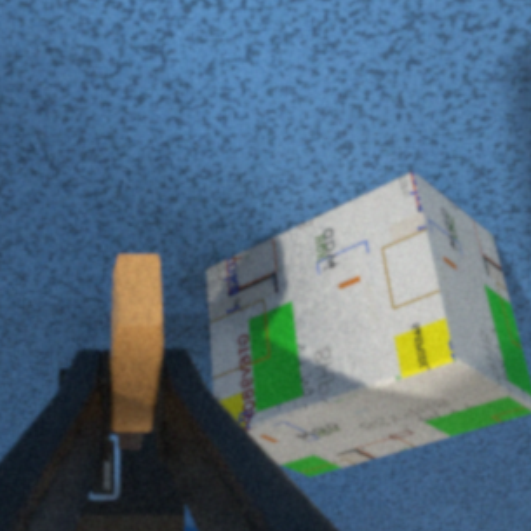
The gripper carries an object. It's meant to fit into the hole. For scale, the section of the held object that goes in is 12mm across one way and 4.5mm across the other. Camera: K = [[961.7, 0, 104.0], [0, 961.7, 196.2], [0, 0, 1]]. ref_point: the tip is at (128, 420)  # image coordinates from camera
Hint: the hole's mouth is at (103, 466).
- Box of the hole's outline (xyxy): [91, 439, 114, 495]
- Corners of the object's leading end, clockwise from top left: (116, 391), (139, 391), (140, 449), (117, 449)
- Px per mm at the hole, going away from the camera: 4.5
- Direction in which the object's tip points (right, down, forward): [-0.01, 0.58, 0.81]
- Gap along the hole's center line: 25.0 mm
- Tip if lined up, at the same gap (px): (99, 421)
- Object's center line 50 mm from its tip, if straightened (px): (127, 293)
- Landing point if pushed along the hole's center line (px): (129, 465)
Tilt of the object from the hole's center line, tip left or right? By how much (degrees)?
Left, 2°
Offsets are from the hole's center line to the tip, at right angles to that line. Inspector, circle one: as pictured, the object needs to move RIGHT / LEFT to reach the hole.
Left
